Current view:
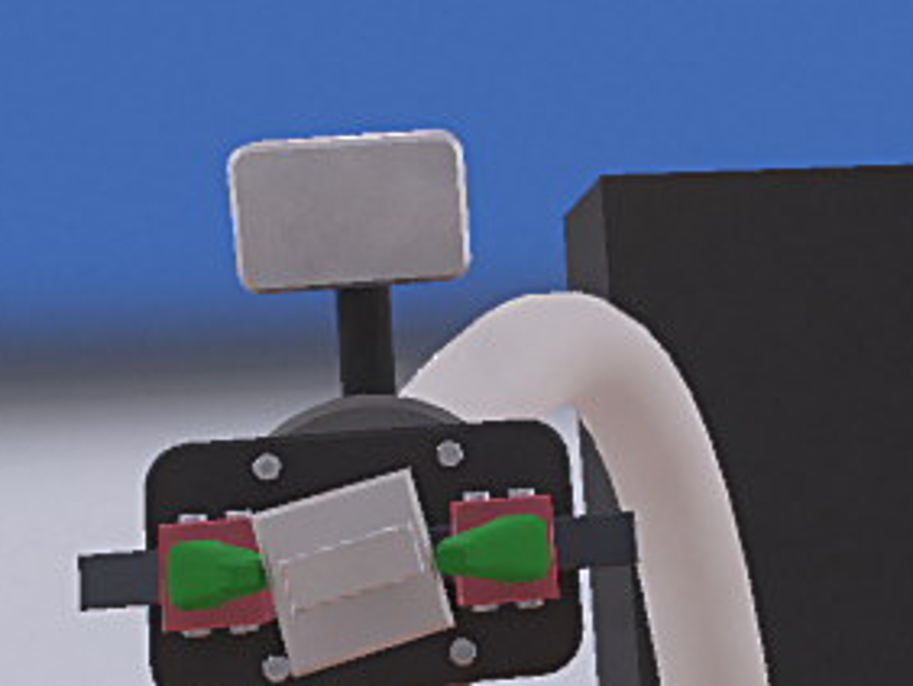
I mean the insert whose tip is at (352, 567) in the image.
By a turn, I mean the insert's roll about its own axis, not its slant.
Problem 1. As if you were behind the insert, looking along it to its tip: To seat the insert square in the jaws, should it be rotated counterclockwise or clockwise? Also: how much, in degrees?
Counterclockwise, 13°

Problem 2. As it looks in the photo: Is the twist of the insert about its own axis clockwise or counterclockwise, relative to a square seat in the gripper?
Counterclockwise

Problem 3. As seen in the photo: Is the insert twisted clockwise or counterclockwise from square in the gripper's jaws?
Counterclockwise

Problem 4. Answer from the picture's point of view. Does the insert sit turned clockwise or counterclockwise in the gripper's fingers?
Counterclockwise
